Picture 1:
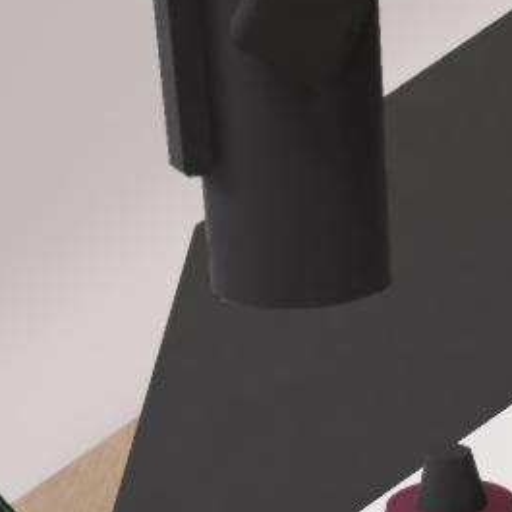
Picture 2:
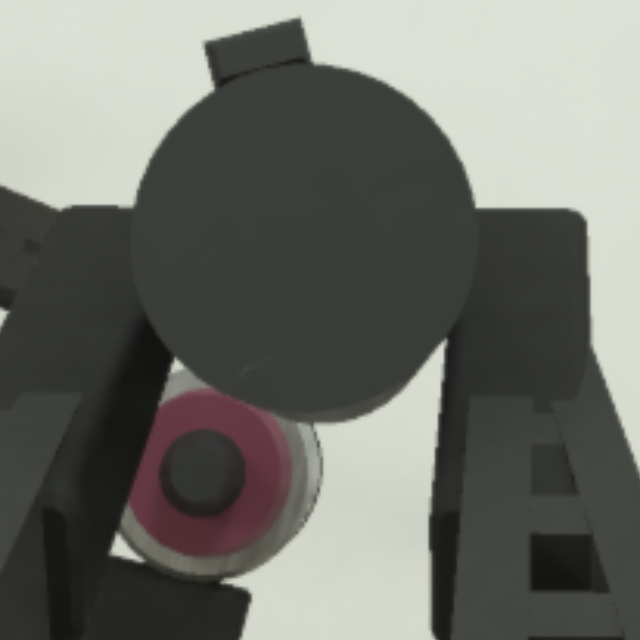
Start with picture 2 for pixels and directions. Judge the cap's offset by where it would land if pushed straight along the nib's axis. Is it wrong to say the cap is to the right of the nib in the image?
No
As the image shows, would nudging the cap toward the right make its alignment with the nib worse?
Yes
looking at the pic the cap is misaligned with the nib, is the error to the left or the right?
to the right
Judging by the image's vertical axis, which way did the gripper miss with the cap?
Up
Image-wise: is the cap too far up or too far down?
Too far up
